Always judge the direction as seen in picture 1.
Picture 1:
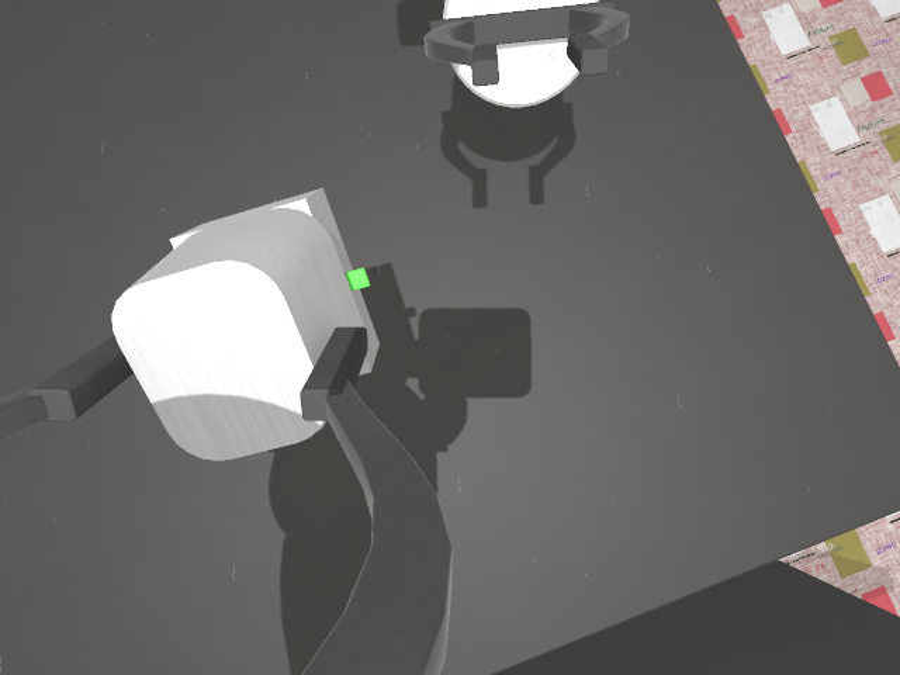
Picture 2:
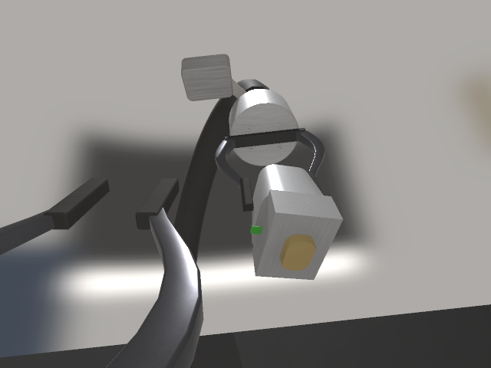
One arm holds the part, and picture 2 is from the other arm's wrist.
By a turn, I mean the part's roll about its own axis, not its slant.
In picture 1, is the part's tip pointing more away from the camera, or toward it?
away
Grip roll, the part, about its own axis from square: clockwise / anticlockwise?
anticlockwise
